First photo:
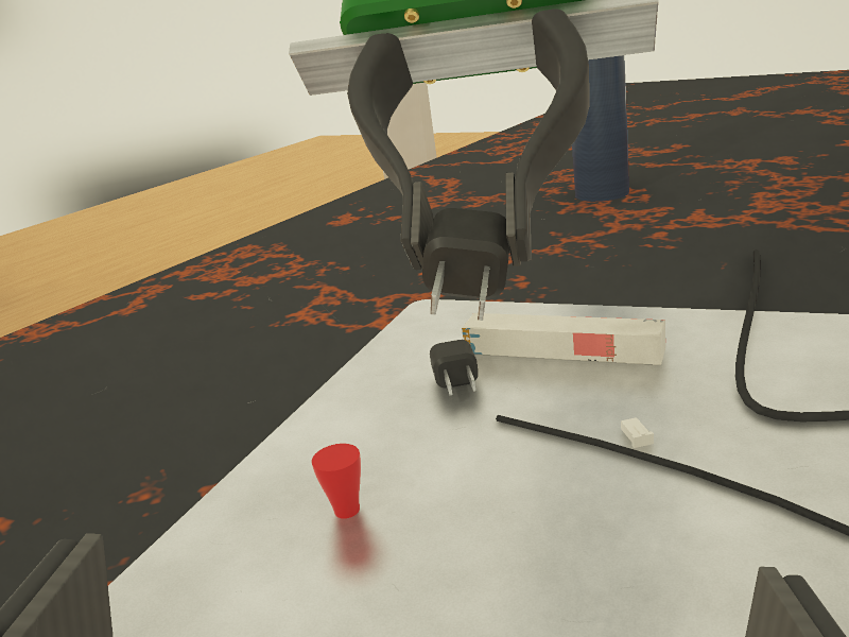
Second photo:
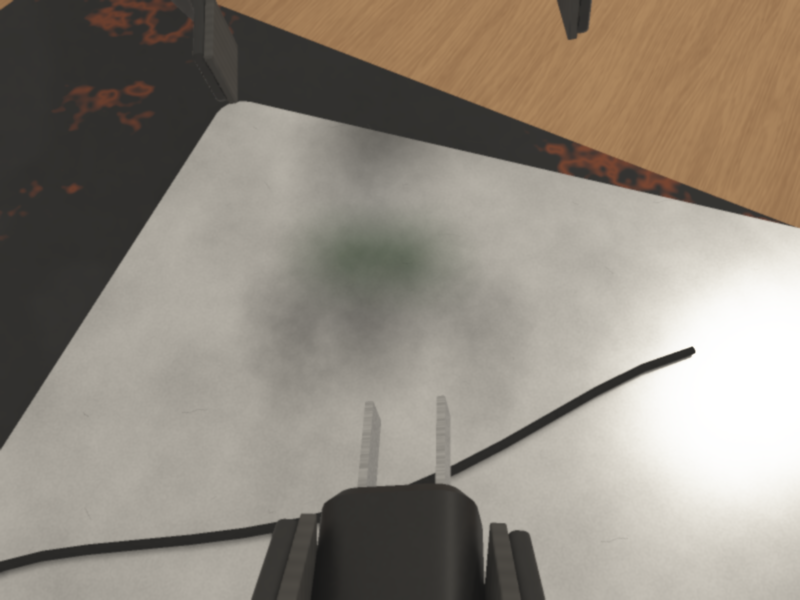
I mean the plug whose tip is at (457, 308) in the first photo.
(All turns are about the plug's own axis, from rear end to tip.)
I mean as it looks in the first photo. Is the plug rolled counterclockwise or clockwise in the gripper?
Clockwise
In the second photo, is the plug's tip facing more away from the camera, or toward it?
Away
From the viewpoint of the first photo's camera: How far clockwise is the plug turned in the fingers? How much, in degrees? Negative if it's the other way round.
12
